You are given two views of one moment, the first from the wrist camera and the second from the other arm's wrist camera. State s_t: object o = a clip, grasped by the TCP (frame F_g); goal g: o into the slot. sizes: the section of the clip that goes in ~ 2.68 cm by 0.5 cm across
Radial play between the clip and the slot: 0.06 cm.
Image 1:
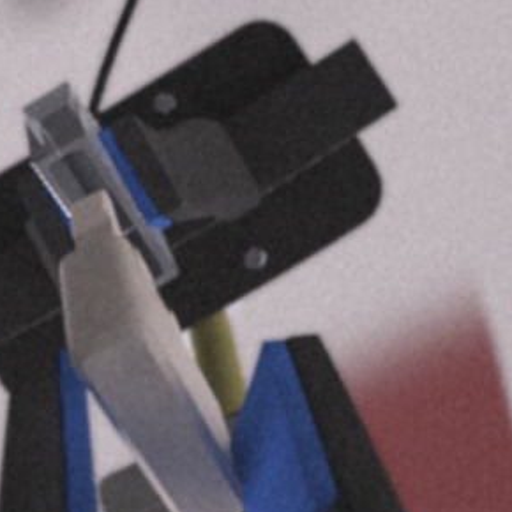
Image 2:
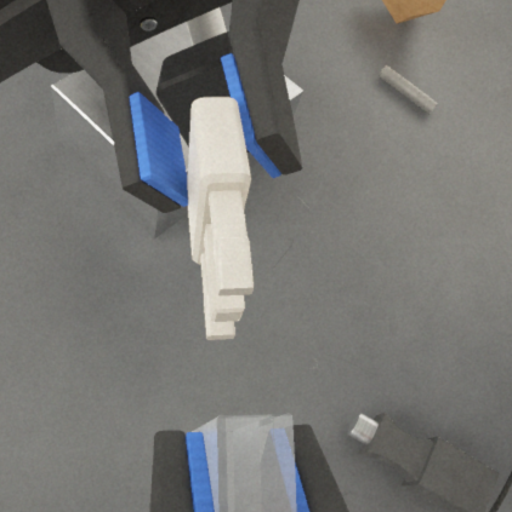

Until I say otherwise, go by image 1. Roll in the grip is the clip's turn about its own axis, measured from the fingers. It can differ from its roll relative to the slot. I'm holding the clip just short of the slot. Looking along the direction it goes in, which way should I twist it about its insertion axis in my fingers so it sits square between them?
Clockwise
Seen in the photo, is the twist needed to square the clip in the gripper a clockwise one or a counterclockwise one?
It's a clockwise twist.
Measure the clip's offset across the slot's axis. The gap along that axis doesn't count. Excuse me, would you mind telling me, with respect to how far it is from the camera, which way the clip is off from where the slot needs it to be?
Too near the camera
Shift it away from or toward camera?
Away
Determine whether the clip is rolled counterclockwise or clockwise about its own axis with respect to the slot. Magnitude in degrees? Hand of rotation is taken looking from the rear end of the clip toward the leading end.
4 degrees clockwise
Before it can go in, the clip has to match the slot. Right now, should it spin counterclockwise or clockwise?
counterclockwise
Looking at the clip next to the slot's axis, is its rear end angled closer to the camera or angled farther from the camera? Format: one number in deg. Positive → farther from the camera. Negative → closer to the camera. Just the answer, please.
-3
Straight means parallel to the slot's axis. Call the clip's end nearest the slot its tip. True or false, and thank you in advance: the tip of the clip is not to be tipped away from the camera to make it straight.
True
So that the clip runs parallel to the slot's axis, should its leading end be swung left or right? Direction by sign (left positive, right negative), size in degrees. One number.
+1
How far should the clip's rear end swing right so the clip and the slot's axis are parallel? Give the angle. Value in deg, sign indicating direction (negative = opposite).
+1
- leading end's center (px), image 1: (126, 267)
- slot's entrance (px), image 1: (109, 223)
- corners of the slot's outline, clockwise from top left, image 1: (45, 166), (81, 145), (166, 273), (134, 291)
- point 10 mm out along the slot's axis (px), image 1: (120, 258)
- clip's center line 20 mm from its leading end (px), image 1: (149, 359)
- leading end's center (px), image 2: (227, 317)
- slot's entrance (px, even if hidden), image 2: (229, 425)
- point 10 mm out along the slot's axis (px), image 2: (226, 359)
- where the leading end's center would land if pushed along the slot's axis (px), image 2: (233, 427)
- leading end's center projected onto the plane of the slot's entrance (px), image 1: (105, 203)
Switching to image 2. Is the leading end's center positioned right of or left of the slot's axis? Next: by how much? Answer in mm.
0.5 mm right
